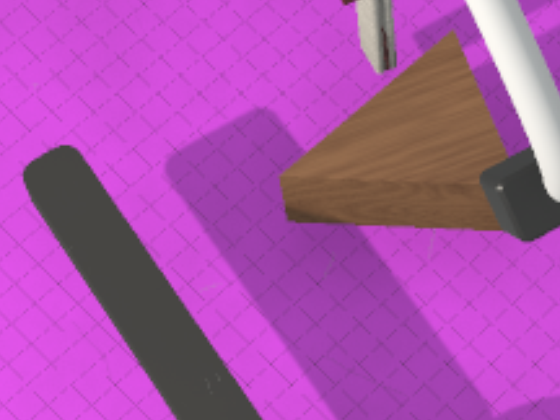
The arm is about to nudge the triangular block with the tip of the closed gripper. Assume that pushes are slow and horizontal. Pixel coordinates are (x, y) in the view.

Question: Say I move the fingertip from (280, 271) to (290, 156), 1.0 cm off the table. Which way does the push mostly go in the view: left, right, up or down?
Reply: up

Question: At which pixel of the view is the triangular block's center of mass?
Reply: (419, 153)

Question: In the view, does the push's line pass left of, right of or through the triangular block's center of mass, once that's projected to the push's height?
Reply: Left of it

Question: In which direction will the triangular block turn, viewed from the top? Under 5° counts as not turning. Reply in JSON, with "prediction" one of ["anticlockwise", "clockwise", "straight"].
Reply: {"prediction": "clockwise"}
